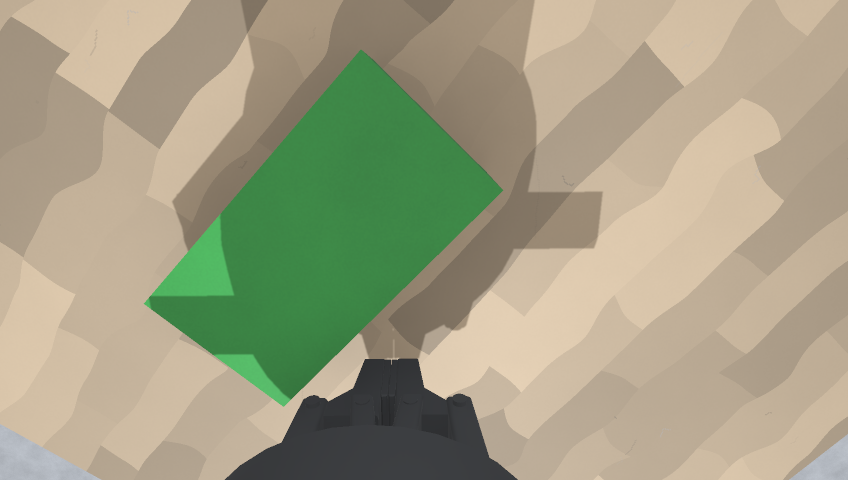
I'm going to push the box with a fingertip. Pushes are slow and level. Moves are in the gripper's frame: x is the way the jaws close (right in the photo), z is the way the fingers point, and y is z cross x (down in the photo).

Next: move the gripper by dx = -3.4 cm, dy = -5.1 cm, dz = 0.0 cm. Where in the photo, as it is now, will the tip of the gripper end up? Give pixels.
(285, 248)

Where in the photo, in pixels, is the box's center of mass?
(328, 232)

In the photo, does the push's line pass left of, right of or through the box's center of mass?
Left of it

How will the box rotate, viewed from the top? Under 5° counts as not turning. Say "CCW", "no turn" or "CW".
CW

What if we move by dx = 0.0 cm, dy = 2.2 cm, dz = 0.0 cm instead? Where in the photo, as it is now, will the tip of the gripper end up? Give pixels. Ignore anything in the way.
(393, 429)
